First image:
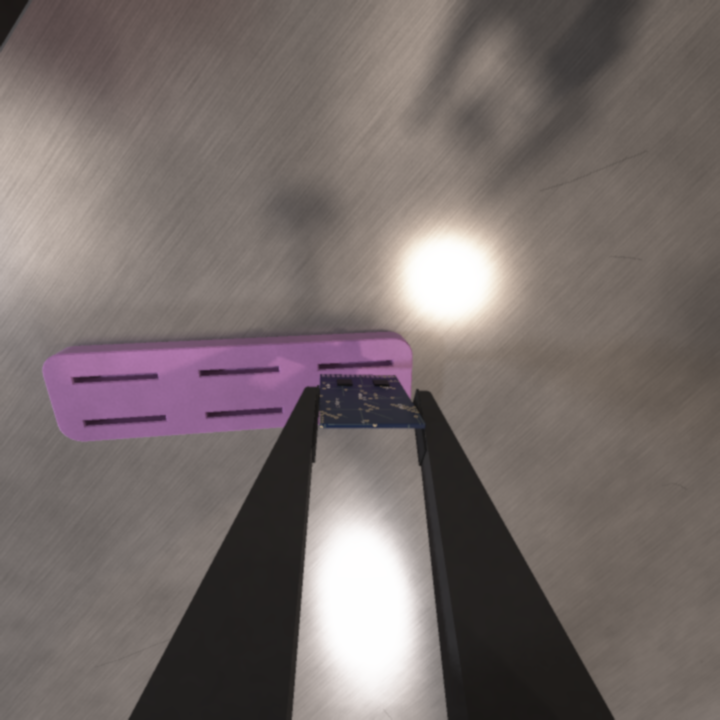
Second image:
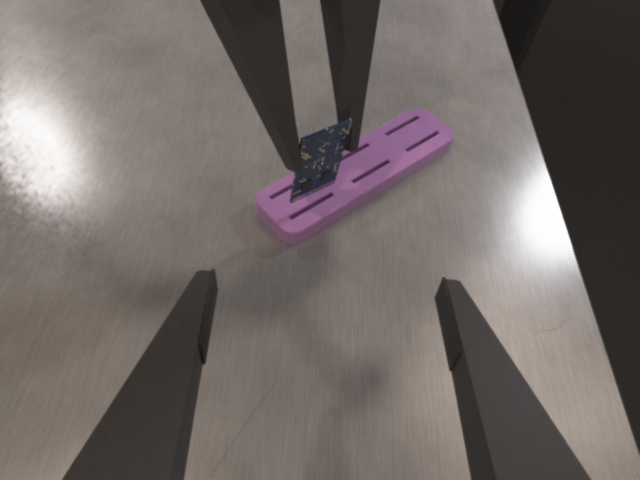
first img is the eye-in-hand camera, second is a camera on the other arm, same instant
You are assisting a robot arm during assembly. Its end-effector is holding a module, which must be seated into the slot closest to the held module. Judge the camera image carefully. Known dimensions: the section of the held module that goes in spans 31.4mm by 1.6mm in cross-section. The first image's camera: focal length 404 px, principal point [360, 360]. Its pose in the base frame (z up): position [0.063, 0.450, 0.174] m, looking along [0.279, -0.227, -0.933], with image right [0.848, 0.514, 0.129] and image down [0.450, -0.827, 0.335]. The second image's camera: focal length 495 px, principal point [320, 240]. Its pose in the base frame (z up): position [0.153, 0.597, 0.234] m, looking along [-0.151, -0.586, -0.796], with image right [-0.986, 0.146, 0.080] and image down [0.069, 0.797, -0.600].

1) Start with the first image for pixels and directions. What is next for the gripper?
Tilt the module's tail end 5.3 deg away from the camera, pivoting on its tip. Roll it 3.7 deg counterclockwise, as seen from its tail end. Move the module 1 mm right and 1 mm towards the camera. Then push it straight in.
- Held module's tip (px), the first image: [357, 376]
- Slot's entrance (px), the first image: [356, 365]
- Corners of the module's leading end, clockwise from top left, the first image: [319, 373], [395, 374], [395, 378], [319, 377]
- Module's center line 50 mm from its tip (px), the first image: [373, 425]
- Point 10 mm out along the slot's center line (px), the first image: [358, 373]
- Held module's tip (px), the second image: [312, 192]
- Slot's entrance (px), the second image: [311, 205]
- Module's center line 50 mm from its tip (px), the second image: [327, 128]
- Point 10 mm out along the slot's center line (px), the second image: [313, 194]
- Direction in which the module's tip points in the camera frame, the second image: [-0.16, 0.56, 0.81]
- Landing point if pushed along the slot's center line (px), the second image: [311, 204]
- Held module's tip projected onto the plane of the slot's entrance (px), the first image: [355, 367]
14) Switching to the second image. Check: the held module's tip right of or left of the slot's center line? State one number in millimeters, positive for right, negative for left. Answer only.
0
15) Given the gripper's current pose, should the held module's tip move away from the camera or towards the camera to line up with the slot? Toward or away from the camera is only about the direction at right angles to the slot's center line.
Towards
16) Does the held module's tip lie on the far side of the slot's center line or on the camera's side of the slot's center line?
Far side
